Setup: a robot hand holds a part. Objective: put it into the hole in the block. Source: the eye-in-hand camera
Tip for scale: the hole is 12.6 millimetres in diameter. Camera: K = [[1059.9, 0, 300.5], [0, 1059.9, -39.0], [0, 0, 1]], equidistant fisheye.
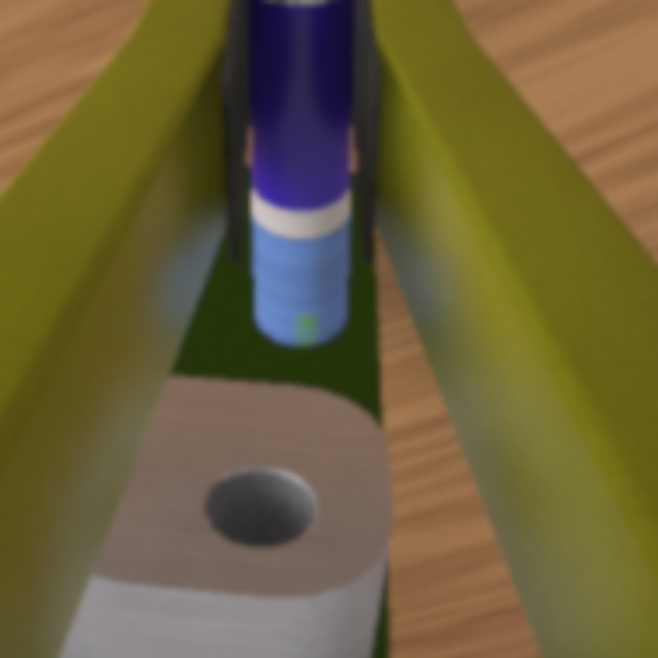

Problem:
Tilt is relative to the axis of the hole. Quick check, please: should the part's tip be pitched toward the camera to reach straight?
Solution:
Yes
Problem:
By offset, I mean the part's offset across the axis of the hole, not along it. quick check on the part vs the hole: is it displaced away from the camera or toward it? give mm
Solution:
away from the camera, 14.7 mm
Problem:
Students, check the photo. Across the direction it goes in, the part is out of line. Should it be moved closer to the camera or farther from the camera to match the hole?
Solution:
Closer
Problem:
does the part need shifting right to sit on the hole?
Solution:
no
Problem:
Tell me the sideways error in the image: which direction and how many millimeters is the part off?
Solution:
Right, 3.3 mm
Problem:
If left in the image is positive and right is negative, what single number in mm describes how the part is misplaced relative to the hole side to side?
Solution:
-3.3 mm
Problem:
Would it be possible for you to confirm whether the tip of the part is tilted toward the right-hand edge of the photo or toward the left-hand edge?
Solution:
It is tilted toward the right-hand edge.
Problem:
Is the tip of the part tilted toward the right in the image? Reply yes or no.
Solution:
yes
